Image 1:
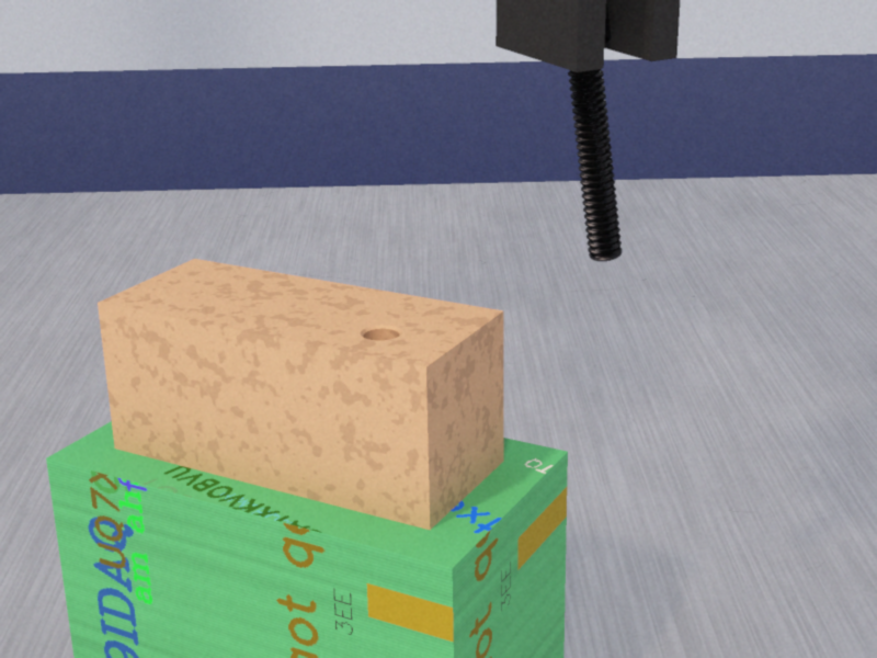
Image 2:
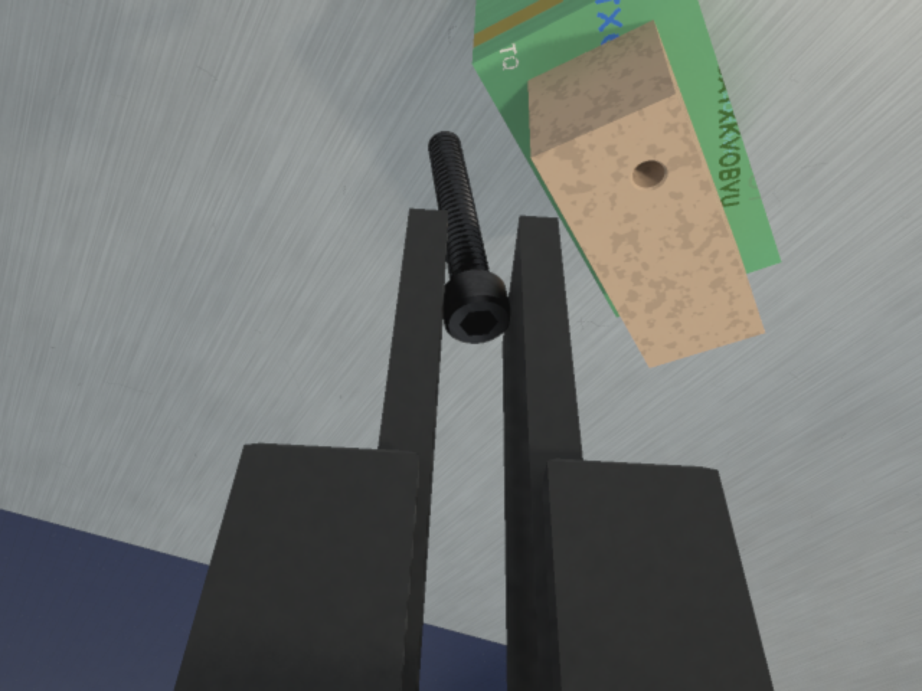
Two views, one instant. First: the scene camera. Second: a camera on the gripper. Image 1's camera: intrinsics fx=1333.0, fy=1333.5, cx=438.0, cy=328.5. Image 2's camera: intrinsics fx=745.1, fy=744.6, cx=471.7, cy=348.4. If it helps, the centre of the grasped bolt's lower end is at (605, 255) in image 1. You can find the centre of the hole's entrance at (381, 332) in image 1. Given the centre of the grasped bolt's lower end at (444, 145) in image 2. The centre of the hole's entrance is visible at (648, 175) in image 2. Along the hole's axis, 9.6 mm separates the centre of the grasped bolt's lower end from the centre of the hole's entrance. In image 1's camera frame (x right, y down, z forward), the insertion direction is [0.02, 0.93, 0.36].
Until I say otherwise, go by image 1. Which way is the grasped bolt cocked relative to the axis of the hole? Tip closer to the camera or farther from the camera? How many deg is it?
5 deg farther

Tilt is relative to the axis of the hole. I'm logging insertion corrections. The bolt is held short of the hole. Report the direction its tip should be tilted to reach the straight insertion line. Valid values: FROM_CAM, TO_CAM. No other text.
TO_CAM

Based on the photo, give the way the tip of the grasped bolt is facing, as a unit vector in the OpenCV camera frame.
[0.15, 0.88, 0.44]

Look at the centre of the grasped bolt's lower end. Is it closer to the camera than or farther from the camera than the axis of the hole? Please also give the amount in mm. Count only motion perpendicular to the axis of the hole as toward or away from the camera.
12.2 mm farther

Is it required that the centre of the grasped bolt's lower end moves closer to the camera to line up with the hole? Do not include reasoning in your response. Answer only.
yes

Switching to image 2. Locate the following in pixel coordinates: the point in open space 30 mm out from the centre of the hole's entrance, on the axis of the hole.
(672, 281)

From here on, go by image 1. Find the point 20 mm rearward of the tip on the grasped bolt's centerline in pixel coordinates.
(593, 146)

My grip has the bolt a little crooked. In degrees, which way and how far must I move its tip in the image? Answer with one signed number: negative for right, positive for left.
8°

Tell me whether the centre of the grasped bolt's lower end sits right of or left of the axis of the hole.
right

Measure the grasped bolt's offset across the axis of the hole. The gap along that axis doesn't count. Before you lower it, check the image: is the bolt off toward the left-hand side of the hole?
No

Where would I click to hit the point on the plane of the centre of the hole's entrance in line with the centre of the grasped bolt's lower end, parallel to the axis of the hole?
(604, 306)

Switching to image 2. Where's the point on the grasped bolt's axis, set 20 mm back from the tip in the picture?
(458, 215)

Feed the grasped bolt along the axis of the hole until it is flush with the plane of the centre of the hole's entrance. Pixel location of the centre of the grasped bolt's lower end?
(447, 115)

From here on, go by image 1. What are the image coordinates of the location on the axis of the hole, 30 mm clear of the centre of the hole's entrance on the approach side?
(375, 159)

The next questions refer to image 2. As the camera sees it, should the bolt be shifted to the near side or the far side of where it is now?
the far side

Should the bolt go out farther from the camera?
Yes
